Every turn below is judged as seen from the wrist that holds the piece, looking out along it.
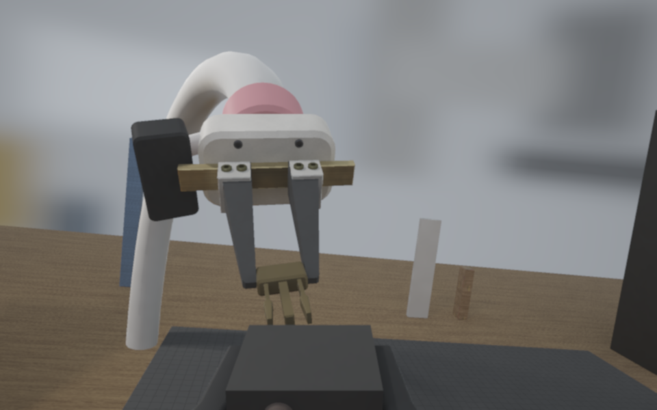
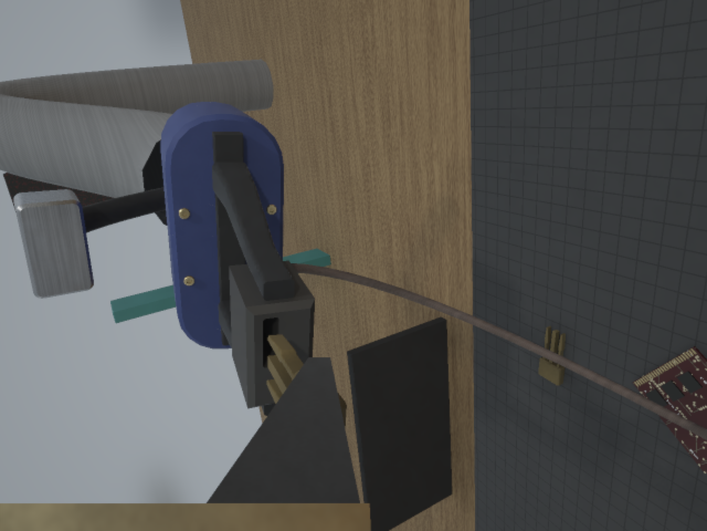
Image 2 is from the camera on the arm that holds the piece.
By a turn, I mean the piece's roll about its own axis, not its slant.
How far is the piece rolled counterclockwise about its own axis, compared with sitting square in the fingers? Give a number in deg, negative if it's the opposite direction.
-3.9
